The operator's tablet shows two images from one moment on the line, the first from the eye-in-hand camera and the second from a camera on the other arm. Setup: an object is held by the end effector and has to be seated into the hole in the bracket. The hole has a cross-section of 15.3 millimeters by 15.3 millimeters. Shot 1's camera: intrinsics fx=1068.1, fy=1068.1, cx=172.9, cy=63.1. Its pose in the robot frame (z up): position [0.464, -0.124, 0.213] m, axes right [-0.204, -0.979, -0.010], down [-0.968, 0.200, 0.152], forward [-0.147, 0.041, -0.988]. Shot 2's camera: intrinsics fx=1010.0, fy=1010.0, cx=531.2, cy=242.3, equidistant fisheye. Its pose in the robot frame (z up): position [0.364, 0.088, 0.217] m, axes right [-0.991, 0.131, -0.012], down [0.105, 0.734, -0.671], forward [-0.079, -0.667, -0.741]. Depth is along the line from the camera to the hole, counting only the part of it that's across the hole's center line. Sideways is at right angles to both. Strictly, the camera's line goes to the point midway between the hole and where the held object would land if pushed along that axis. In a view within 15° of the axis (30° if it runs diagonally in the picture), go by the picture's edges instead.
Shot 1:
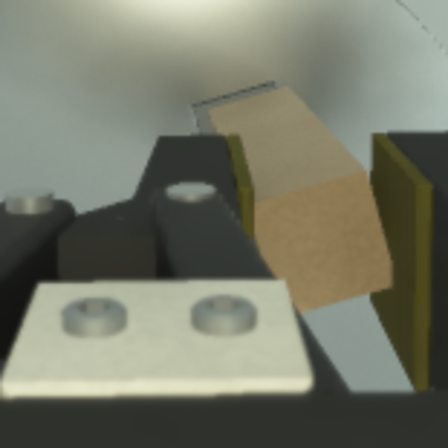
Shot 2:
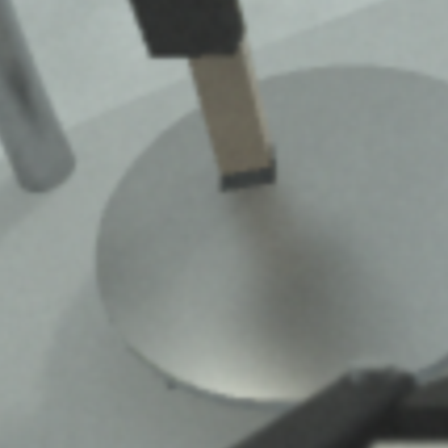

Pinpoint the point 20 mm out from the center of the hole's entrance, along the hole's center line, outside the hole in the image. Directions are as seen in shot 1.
[252, 163]
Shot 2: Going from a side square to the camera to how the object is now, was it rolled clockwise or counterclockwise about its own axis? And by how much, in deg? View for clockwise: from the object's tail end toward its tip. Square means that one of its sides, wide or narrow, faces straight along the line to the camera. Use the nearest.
Can't tell exactly from this view: probably between 27° clockwise and 3° counterclockwise. A closer look or another angle would help.
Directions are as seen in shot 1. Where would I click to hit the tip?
[259, 136]
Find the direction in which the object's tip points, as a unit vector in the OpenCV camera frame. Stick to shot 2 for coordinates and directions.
[0.02, 0.71, 0.71]
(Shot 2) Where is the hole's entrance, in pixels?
[247, 168]
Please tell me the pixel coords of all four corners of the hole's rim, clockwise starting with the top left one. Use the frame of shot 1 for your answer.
[192, 108], [274, 84], [297, 163], [216, 187]
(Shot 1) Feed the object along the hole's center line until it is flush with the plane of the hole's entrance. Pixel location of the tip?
[258, 133]
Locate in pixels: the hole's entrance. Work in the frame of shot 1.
[245, 136]
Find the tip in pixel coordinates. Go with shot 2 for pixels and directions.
[245, 154]
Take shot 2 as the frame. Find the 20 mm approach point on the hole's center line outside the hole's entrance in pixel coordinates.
[233, 115]
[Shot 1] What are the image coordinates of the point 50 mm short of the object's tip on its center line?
[304, 214]
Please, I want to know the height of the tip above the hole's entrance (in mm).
3 mm
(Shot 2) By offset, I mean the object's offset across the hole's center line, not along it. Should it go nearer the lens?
Yes
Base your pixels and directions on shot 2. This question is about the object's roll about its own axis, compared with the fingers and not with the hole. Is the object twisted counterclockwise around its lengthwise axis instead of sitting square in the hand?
yes
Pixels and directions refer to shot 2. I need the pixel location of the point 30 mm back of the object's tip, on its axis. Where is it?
[223, 69]
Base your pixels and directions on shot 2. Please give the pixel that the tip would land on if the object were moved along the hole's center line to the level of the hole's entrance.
[248, 162]
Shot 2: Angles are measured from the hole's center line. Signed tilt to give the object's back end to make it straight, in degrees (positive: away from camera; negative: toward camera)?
-3°
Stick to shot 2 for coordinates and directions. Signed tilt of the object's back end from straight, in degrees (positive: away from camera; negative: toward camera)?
+3°
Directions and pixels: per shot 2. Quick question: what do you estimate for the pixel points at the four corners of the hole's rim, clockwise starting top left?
[222, 155], [272, 146], [274, 181], [222, 190]
